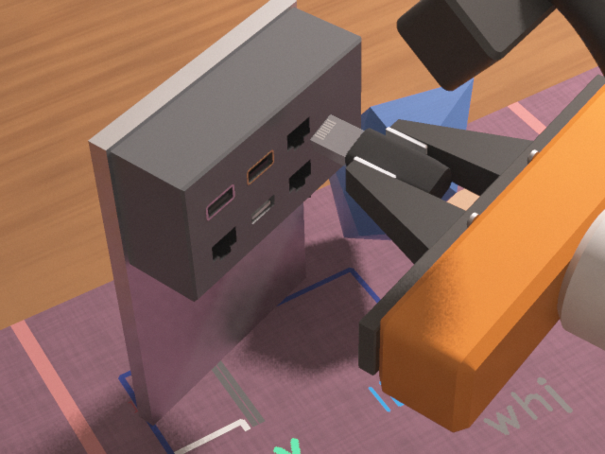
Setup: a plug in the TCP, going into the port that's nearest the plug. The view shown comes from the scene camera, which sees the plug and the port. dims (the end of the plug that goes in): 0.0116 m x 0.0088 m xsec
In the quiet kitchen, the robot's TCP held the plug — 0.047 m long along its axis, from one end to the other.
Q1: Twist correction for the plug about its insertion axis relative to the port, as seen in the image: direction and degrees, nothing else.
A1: clockwise 16°

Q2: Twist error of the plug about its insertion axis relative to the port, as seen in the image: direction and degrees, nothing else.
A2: counterclockwise 16°

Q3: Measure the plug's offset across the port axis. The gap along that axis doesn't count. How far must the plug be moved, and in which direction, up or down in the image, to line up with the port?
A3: 3.9 mm down

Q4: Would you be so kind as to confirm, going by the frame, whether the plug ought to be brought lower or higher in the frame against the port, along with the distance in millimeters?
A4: Lower, 3.9 mm

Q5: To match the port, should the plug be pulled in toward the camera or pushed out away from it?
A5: Pushed out

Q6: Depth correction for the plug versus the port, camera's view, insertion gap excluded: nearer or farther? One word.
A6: farther
